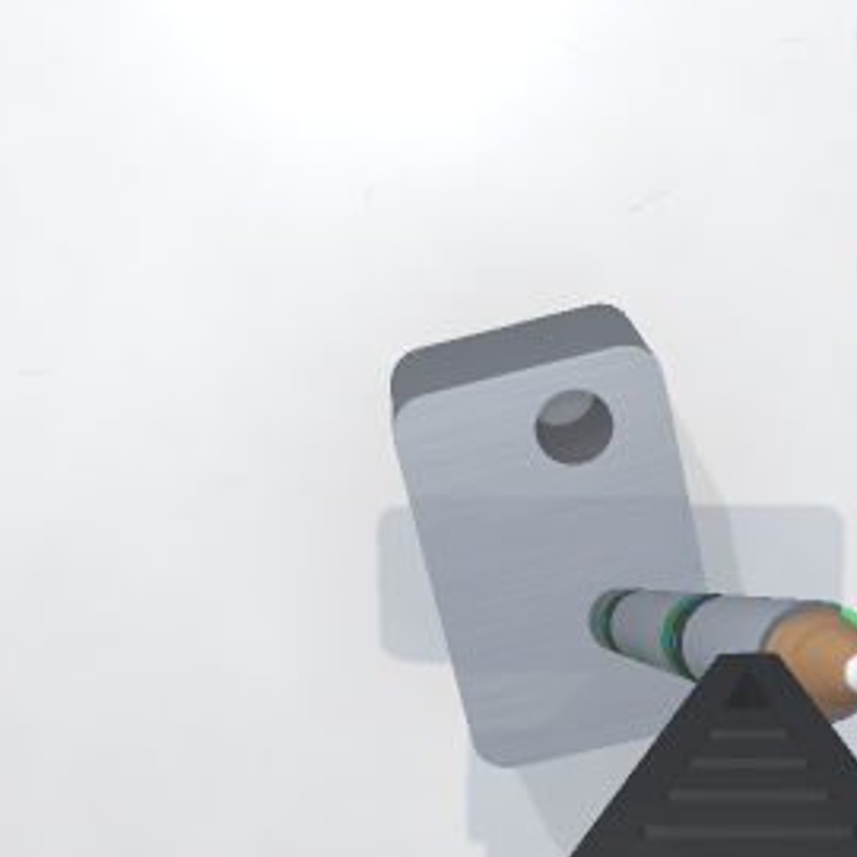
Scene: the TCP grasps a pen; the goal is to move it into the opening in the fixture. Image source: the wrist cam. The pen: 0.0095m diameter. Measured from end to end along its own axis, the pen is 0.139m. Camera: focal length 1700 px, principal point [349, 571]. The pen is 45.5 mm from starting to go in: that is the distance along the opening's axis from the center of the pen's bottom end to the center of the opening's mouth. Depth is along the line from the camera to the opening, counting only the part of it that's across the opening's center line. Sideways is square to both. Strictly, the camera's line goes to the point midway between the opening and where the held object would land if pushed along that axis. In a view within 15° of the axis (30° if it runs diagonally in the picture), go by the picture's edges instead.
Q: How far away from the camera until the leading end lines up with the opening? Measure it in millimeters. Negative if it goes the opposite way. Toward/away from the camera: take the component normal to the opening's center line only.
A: -16.5
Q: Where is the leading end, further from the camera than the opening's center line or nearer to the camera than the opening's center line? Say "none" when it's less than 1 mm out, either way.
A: Further
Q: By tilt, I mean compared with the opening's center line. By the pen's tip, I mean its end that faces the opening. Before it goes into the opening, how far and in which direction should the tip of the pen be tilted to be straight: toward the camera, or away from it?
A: 19° toward the camera
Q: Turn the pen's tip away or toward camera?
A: toward
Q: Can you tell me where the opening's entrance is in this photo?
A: [574, 427]
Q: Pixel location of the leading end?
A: [620, 620]
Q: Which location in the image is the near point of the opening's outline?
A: [560, 392]
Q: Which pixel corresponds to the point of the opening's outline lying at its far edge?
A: [587, 462]
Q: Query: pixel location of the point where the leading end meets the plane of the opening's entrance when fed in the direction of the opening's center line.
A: [584, 522]
